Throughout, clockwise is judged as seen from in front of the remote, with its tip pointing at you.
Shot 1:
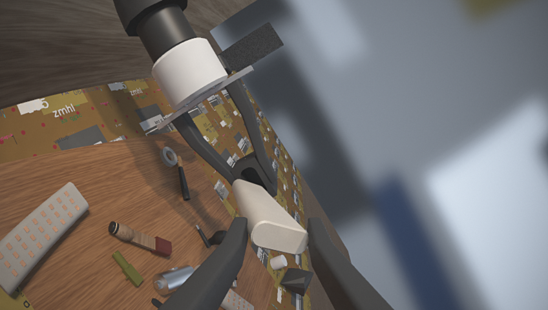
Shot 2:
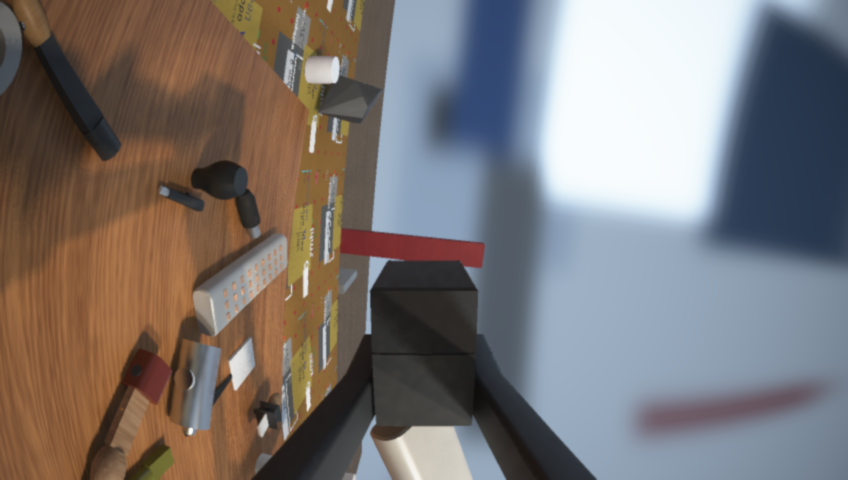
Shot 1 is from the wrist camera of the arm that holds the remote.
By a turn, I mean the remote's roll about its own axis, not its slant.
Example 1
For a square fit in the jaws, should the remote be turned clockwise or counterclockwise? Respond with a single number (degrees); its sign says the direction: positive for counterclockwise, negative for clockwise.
-20
